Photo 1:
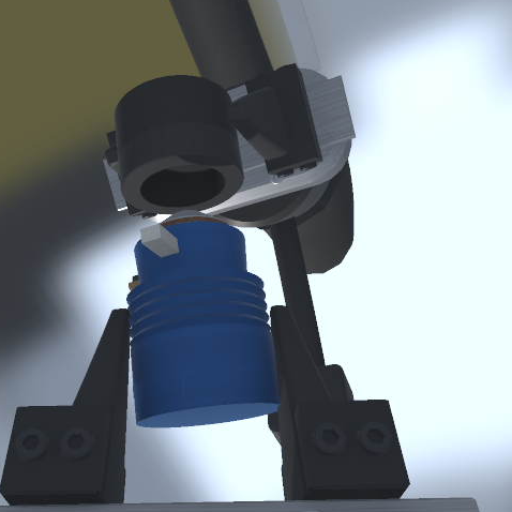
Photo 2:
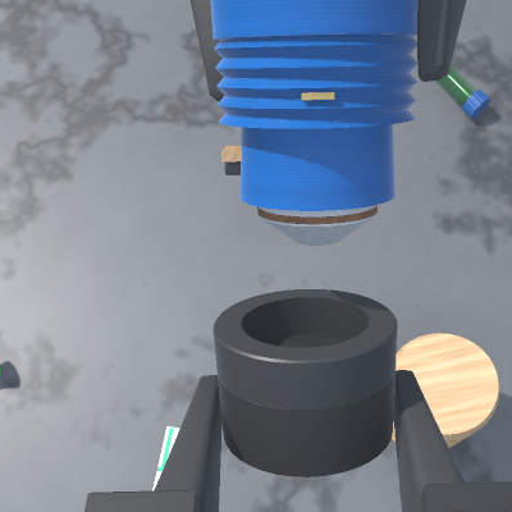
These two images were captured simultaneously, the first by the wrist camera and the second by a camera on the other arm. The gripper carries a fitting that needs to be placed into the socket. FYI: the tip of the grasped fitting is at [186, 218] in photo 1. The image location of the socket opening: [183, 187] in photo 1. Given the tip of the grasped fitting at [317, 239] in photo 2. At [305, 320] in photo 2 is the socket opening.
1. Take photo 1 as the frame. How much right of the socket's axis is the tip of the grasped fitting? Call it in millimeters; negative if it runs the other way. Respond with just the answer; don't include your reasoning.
-0.1
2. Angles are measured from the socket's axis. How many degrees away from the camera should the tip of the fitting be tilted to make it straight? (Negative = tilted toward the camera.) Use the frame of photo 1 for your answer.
-2.1°
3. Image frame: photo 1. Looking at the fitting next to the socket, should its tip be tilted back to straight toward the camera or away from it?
Its tip should be tilted back toward the camera.
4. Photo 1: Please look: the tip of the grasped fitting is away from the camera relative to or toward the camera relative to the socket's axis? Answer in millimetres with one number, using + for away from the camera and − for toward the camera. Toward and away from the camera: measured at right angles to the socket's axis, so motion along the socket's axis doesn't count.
-8.3
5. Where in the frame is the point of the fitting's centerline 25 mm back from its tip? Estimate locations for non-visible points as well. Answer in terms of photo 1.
[197, 307]
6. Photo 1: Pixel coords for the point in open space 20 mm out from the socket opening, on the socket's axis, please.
[191, 252]
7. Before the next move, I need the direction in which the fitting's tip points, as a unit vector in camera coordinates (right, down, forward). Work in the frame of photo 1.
[-0.11, -0.94, 0.31]
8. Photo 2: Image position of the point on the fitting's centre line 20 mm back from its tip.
[316, 128]
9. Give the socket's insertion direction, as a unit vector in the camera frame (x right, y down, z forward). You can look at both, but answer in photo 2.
[0.03, 0.88, 0.48]
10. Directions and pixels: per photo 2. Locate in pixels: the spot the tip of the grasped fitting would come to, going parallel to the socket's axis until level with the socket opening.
[318, 304]
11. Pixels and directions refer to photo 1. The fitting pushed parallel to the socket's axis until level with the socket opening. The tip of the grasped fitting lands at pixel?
[180, 173]
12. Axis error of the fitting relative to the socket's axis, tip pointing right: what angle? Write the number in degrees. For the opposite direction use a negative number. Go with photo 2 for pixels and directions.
-0.5
